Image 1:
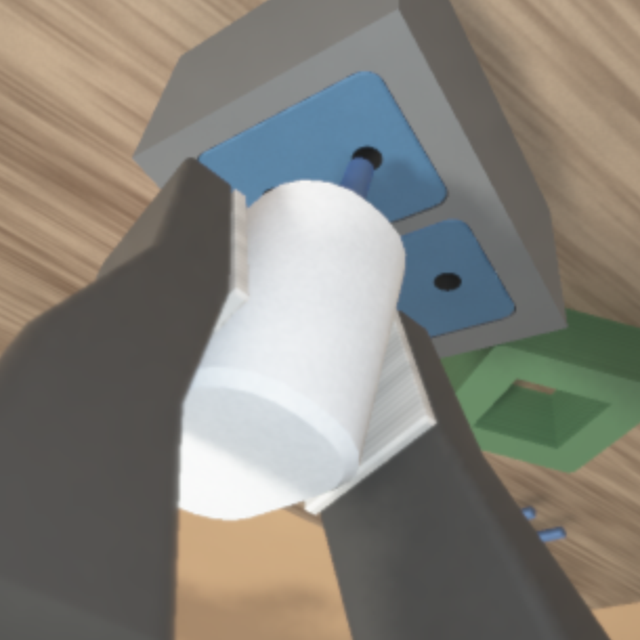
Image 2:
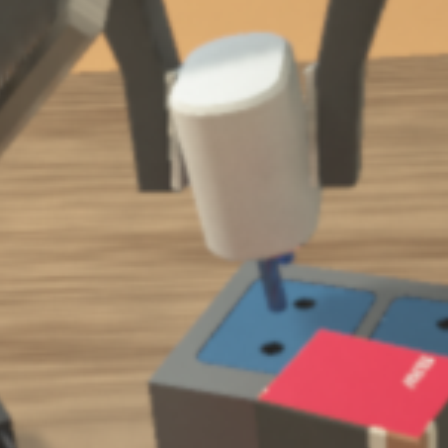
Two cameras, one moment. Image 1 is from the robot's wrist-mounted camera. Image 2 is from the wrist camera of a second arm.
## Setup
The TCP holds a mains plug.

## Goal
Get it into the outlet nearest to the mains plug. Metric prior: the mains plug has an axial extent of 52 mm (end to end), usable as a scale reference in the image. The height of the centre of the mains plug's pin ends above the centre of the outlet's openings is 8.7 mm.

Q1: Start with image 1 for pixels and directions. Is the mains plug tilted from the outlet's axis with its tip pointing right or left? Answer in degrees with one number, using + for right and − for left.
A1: 7
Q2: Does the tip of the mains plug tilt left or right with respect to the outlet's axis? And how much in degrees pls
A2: right, 7°
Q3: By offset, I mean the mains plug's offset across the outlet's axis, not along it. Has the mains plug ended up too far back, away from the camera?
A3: No
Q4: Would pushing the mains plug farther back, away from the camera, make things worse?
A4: No
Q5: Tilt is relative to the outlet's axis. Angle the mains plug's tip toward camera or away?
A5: toward
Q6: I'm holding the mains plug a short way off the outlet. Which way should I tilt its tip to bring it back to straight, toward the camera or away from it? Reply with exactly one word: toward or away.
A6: toward
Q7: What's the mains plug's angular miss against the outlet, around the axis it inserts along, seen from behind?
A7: 16 degrees counterclockwise
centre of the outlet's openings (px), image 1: (319, 180)
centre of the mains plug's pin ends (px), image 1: (320, 199)
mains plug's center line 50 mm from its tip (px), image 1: (223, 446)
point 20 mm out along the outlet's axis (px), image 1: (305, 258)
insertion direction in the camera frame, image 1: [0.18, -0.76, 0.63]
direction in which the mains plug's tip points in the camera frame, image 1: [0.30, -0.71, 0.64]
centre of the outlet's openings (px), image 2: (288, 325)
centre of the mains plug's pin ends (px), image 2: (282, 284)
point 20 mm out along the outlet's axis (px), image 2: (282, 245)
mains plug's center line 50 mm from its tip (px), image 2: (233, 77)
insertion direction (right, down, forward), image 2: [0.06, 0.88, 0.47]
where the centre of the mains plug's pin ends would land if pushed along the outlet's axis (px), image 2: (285, 318)
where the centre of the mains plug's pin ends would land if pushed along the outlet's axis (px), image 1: (326, 167)
